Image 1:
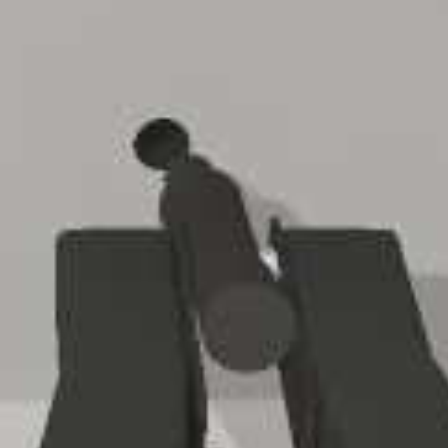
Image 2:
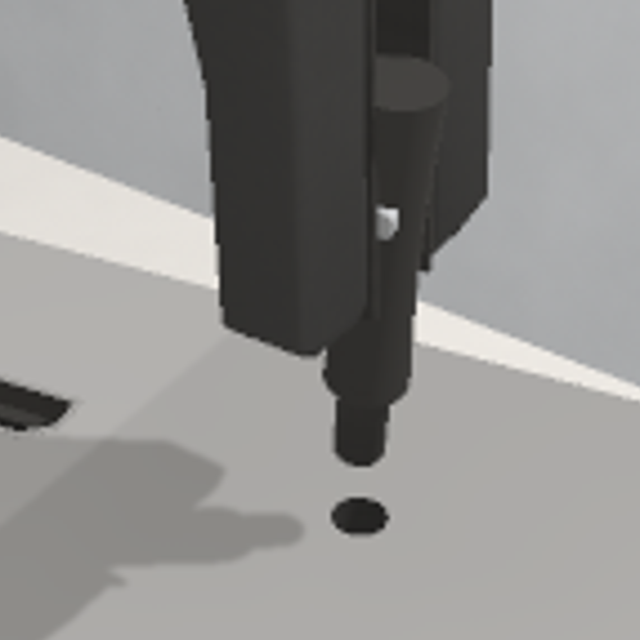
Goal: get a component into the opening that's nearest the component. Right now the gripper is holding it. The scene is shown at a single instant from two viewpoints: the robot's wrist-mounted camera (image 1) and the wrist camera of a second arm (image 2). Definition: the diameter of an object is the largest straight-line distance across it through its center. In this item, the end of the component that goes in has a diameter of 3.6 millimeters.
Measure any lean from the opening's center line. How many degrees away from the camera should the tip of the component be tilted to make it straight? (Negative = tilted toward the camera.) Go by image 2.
-5.1°
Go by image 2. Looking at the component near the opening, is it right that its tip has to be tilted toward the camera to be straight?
Yes
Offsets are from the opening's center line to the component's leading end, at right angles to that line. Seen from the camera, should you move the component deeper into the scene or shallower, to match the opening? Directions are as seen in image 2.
Deeper
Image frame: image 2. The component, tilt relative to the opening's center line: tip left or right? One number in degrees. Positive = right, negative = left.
-4.1
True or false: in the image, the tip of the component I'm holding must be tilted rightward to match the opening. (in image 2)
True
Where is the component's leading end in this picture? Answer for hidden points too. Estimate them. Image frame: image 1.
(189, 177)
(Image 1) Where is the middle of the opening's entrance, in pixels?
(162, 144)
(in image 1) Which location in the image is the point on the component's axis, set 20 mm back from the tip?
(225, 269)
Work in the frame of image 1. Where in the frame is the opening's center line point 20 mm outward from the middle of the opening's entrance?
(183, 260)
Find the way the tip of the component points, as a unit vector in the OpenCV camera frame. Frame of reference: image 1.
[-0.05, -0.29, 0.95]
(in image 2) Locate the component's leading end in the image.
(358, 449)
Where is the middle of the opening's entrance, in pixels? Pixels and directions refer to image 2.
(359, 516)
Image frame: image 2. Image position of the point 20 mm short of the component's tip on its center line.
(383, 226)
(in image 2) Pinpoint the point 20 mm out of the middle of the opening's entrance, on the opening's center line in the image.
(361, 294)
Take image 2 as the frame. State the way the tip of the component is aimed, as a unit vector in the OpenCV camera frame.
[0.01, 0.78, 0.63]
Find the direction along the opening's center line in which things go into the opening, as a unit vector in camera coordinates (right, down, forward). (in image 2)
[0.07, 0.83, 0.55]
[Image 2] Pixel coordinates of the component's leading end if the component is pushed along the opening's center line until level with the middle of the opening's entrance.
(357, 530)
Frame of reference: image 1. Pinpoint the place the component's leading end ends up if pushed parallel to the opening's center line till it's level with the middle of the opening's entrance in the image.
(180, 135)
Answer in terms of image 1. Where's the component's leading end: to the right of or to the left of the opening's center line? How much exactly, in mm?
1 mm right
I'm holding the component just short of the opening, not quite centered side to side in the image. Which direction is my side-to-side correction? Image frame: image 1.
Leftward.
